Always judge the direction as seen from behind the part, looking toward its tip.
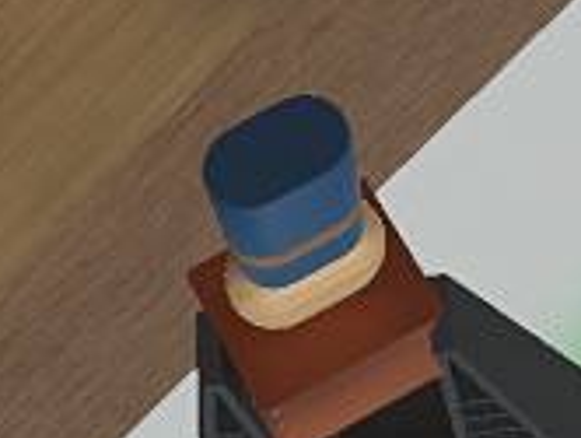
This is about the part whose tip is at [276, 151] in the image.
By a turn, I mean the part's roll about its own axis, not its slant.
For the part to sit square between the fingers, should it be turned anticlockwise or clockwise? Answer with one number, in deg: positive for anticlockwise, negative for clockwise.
+23

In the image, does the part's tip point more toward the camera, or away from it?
Toward

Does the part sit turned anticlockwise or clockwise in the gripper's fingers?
Clockwise
